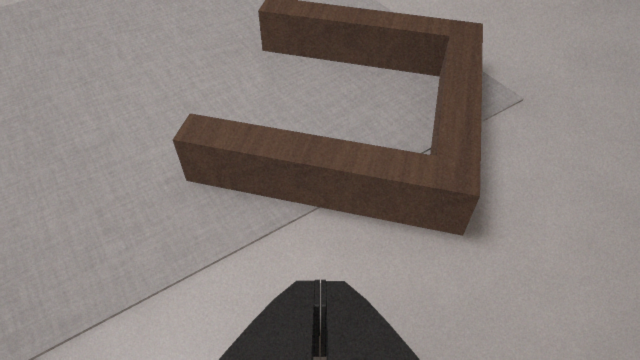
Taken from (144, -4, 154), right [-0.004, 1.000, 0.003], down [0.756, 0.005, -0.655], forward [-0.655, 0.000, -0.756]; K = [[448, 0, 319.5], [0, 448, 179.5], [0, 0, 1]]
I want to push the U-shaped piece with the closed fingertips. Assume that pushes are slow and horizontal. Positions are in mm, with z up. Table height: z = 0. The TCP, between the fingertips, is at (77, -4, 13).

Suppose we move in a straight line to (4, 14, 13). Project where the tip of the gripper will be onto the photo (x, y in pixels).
(361, 148)

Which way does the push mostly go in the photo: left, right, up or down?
up

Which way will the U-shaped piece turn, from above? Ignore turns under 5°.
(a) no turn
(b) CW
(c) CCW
a

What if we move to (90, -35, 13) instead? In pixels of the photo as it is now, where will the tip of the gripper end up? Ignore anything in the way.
(222, 341)
